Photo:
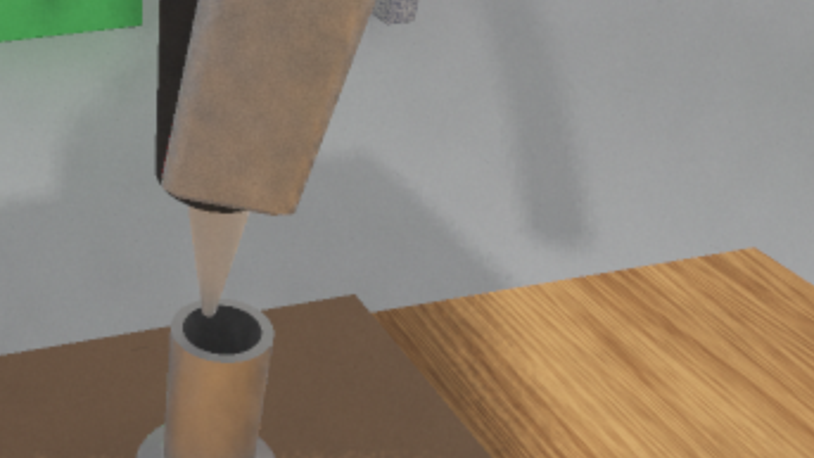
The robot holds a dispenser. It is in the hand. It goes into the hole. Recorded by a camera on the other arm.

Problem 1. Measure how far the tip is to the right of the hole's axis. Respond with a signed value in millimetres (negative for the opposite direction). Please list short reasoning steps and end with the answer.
Tip at (208, 312), hole at (221, 329)
Gap along the axis ≈ 0.3 mm
Pushed straight in, it lands at (208, 313)
Its miss has a component of 14.8 px left
Scale that way ≈ 6.52 px/mm
Offset = 14.8 / 6.52 = 2.3 mm
Answer: -2.3

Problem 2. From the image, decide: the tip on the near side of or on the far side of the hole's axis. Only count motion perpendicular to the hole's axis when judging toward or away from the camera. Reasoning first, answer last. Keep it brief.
Tip at (208, 312), hole at (221, 329)
Gap along the axis ≈ 0.3 mm
Pushed straight in, it lands at (208, 313)
Its miss has a component of 14.2 px to the far side
Scale that way ≈ 3.98 px/mm
Offset = 14.2 / 3.98 = 3.6 mm
Answer: Far side

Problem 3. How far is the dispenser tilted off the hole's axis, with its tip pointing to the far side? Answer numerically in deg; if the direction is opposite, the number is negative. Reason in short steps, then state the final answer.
Tip at (208, 312)
10 mm back along its center line: (213, 265)
If it were straight, that would be at (213, 259)
The difference has a component of 5.5 px to the near side
At about 3.8 px/mm, that's 5.5 / 3.8 = 1.4 mm
Its upper end leans asin(1.4 / 10) = 8° that way, so its tip points to the far side
Answer: 8

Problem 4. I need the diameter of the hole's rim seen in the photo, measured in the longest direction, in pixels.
80 px

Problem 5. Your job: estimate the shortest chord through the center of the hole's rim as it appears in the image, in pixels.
49 px

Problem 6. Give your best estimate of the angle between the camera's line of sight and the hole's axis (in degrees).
51 deg
